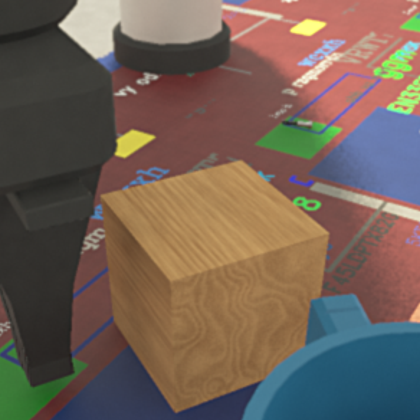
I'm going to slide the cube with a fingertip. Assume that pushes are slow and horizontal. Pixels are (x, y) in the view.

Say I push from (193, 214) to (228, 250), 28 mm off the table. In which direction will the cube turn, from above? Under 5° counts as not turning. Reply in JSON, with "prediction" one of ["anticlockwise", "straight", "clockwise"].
{"prediction": "clockwise"}
